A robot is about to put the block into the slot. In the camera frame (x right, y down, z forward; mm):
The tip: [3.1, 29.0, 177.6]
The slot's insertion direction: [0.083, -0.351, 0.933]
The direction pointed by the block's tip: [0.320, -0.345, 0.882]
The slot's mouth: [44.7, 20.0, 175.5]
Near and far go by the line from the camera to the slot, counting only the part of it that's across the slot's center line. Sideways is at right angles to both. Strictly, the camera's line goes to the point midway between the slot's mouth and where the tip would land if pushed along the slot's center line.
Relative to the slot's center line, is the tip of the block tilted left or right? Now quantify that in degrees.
14° right

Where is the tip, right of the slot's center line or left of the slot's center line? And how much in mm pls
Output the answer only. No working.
42.2 mm left

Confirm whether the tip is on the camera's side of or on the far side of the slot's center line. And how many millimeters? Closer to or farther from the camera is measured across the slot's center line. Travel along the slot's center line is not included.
3.9 mm to the far side
